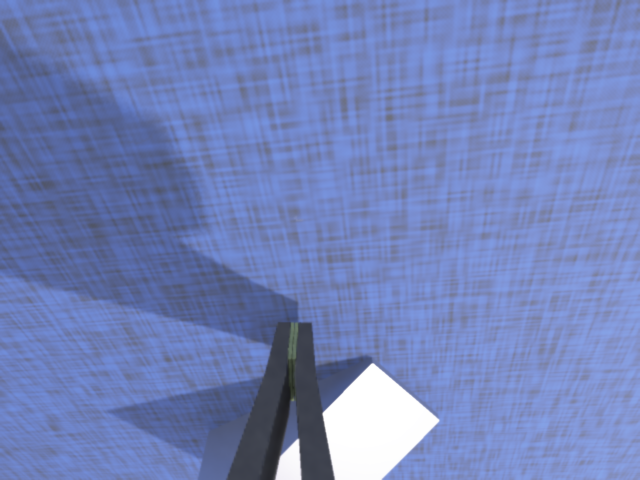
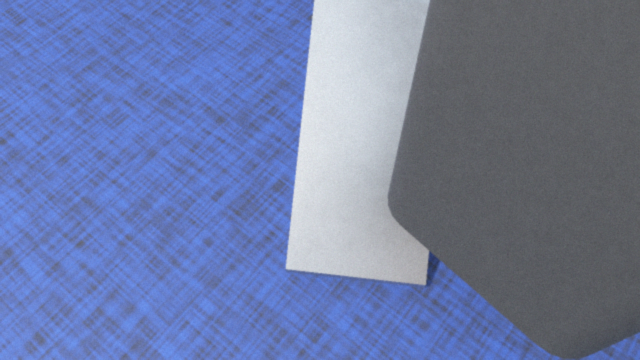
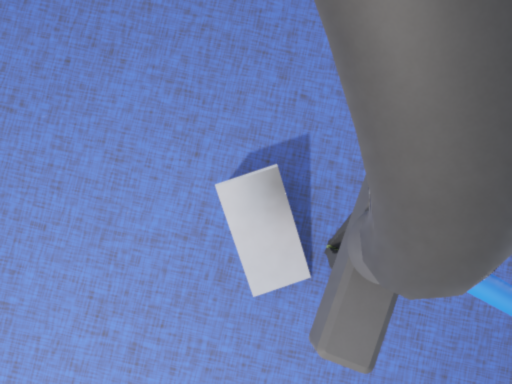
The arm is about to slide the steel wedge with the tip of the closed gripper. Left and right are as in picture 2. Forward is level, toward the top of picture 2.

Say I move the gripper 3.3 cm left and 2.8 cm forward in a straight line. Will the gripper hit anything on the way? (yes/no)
yes
